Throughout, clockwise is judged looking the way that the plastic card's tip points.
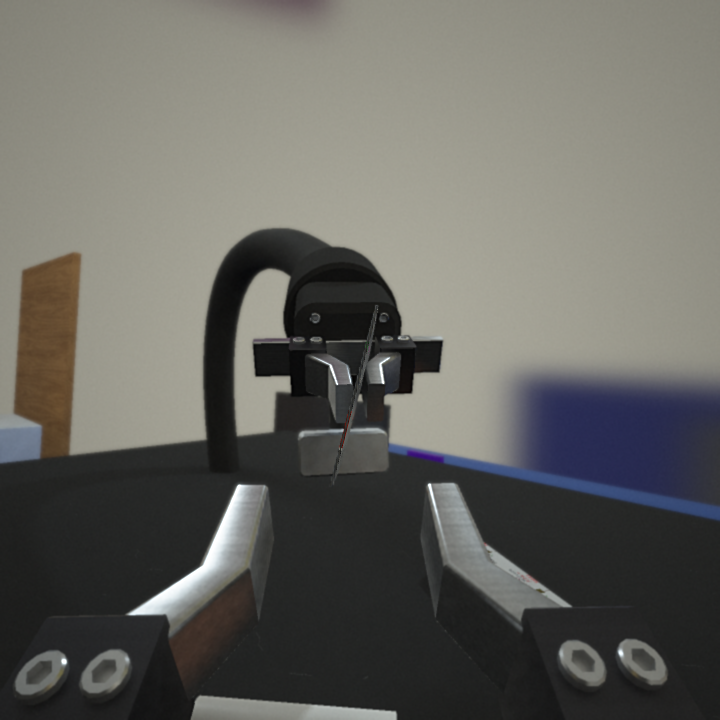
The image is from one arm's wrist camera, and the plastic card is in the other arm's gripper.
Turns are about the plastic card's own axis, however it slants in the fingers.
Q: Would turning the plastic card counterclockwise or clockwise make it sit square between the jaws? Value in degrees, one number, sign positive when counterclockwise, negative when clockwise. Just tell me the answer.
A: -16
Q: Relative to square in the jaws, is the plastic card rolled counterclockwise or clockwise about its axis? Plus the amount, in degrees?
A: counterclockwise, 16 degrees
